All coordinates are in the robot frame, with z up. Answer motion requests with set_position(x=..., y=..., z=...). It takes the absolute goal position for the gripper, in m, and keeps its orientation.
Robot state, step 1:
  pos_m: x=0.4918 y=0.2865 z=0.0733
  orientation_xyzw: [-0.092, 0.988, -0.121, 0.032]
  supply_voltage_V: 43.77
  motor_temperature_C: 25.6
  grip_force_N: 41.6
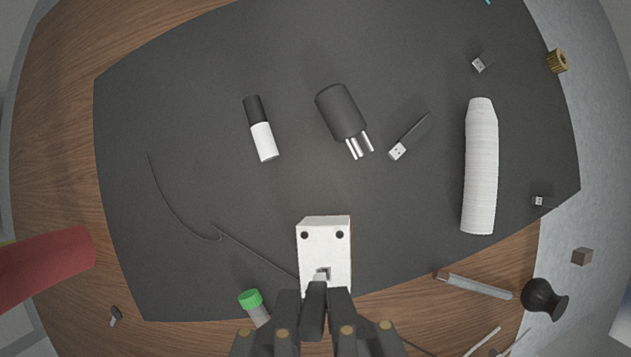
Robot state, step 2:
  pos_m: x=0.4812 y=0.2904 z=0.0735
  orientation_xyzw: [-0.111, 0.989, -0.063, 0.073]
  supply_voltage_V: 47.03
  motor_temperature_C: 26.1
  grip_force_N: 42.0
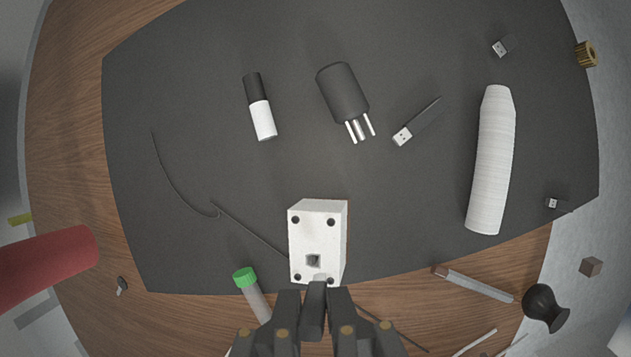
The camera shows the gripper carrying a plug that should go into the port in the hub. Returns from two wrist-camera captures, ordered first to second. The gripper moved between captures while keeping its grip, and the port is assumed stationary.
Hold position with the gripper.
set_position(x=0.4812, y=0.2904, z=0.0735)
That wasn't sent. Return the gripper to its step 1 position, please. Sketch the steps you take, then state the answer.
Now at x=0.4812 y=0.2904 z=0.0735
Move by x=0.0106 y=-0.0039 z=-0.0002
x: 0.4812 + 0.0106 = 0.4918
y: 0.2904 - 0.0039 = 0.2865
z: 0.0735 - 0.0002 = 0.0733
Answer: set_position(x=0.4918, y=0.2865, z=0.0733)
